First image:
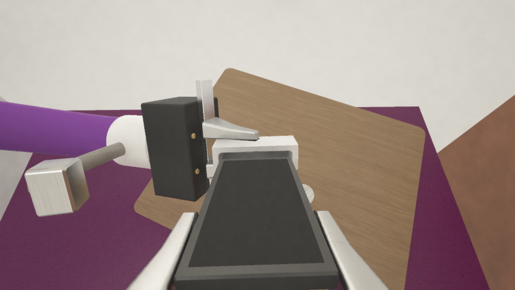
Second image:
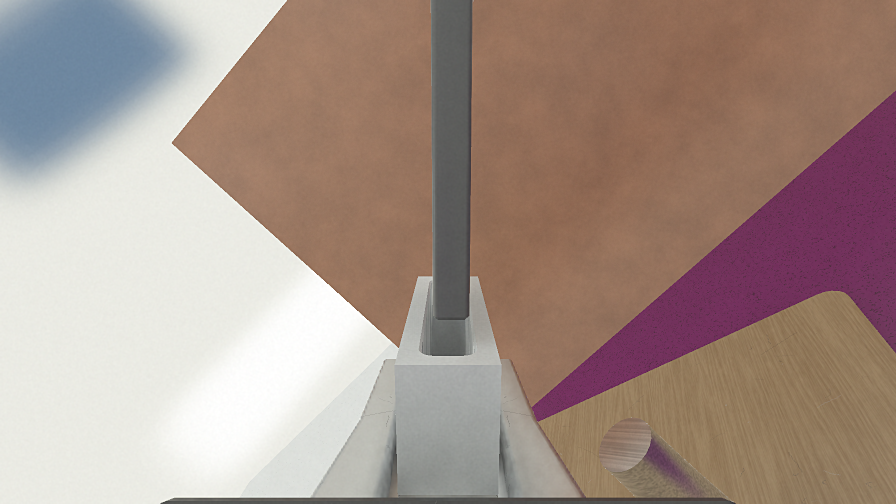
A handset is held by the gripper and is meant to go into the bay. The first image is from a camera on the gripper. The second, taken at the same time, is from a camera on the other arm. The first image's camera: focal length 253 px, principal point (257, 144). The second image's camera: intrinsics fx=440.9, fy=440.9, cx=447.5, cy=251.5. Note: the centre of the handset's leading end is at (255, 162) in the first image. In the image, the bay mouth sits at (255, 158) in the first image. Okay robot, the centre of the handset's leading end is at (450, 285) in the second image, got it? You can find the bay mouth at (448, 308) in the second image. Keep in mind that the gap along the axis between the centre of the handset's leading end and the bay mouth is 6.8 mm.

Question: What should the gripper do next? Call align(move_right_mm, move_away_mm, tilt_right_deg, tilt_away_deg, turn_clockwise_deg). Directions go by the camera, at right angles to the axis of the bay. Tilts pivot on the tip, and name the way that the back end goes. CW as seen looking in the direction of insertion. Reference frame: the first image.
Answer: align(0.0, -0.7, 0, 0, 0)
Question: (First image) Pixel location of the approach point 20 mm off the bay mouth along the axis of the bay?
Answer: (255, 167)
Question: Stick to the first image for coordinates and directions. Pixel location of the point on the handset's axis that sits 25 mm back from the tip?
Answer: (255, 174)
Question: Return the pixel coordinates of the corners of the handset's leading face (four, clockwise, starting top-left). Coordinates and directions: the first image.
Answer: (220, 159), (289, 157), (289, 164), (221, 166)
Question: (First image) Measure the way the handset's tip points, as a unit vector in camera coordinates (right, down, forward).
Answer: [-0.01, -0.29, 0.96]
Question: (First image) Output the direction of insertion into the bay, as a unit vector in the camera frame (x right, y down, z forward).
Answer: [-0.01, -0.29, 0.96]
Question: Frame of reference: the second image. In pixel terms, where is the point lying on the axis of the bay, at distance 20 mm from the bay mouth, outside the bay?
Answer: (448, 238)
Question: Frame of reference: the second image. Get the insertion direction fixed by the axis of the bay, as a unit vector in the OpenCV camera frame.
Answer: [0.00, 0.98, 0.20]
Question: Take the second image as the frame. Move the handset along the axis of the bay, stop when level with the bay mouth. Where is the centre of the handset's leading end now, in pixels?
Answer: (450, 308)
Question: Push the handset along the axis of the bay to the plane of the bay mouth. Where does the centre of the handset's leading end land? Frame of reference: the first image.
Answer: (255, 159)
